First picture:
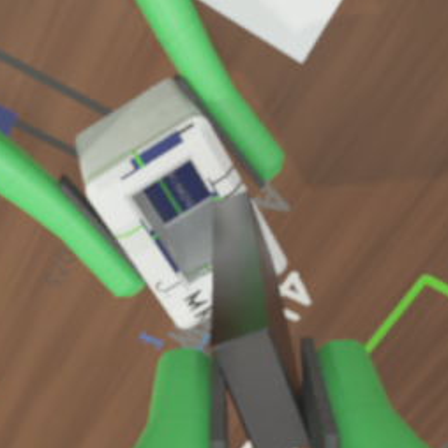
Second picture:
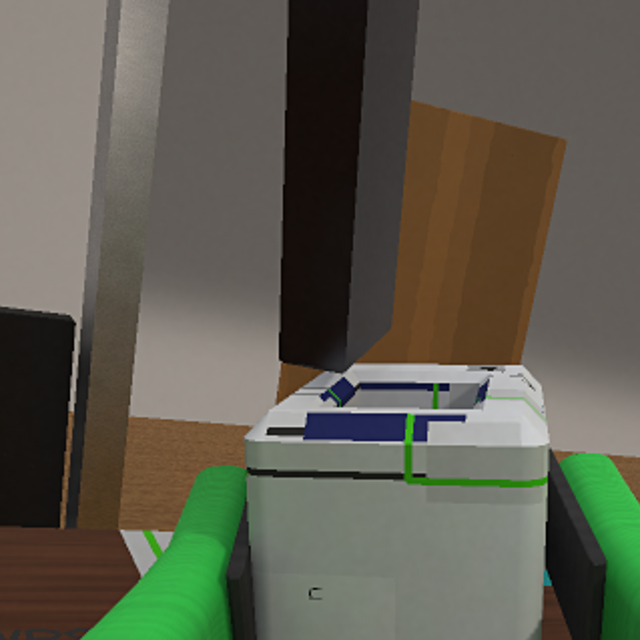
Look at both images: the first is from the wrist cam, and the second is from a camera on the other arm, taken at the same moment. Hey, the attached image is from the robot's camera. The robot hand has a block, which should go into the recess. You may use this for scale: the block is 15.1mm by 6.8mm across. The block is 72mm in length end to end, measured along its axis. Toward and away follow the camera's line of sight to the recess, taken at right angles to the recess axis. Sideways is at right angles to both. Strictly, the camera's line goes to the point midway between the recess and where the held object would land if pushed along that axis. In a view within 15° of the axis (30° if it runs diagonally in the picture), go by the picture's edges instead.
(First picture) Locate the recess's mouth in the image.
x=191, y=226
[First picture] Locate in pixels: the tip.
x=244, y=233
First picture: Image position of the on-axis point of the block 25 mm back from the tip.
x=249, y=272
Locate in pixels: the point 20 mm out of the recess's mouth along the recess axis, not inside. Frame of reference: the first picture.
x=212, y=268
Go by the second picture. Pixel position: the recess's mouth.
x=408, y=387
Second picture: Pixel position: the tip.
x=338, y=346
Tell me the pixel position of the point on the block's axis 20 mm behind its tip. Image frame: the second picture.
x=350, y=139
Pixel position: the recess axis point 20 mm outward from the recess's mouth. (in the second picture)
x=408, y=168
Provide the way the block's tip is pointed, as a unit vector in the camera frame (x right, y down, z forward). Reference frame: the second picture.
[-0.09, 0.87, 0.48]
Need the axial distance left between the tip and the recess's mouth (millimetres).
3
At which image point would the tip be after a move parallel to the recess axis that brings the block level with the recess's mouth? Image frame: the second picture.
x=338, y=378
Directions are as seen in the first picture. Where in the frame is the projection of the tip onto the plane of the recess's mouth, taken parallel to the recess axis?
x=240, y=227
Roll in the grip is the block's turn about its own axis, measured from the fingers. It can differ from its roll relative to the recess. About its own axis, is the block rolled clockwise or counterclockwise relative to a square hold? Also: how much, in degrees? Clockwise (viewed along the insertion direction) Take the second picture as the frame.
18 degrees counterclockwise
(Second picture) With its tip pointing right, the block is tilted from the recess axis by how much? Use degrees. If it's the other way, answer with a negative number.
-5
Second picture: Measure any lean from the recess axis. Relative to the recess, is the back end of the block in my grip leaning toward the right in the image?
Yes
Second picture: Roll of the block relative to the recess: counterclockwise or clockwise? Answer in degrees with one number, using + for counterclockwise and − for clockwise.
-9
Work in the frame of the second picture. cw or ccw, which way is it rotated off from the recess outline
cw
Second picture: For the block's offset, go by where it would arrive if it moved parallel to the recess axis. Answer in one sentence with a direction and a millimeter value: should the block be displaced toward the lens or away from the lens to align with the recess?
It should be displaced 7 mm toward the lens.
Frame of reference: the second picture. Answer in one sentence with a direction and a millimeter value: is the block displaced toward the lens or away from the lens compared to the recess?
It is displaced 7 mm away from the lens.
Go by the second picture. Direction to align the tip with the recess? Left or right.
right
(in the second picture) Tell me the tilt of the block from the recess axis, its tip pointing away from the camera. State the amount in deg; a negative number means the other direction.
13
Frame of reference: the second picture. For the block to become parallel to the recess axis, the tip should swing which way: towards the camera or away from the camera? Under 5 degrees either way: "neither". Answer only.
towards
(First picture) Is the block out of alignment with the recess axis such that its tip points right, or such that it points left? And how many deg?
7 degrees right
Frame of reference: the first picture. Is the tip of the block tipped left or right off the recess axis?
right
